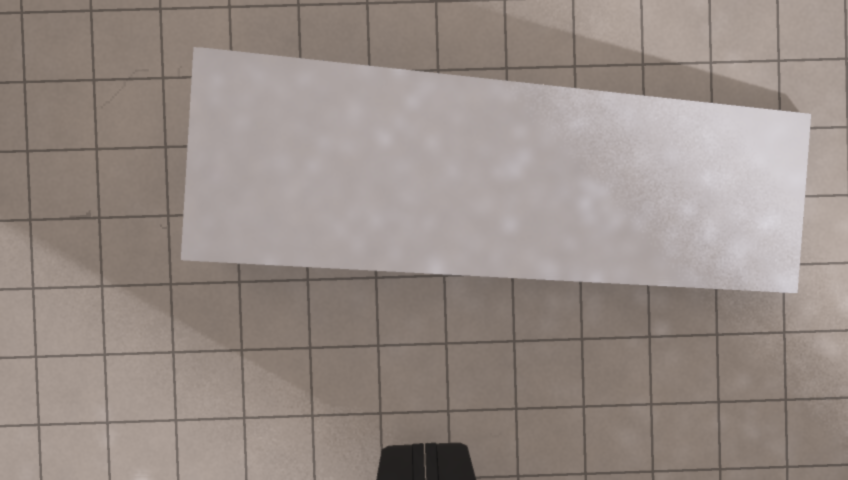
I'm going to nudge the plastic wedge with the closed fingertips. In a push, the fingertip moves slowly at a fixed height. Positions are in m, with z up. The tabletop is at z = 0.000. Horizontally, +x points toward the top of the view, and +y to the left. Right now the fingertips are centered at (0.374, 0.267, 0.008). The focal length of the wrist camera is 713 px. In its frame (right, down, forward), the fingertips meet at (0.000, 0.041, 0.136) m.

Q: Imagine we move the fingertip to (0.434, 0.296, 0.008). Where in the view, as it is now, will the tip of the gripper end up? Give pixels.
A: (272, 135)

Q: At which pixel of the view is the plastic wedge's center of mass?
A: (439, 177)

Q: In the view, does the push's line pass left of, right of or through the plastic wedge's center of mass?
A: Left of it

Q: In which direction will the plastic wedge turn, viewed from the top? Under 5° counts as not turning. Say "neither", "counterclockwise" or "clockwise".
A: clockwise
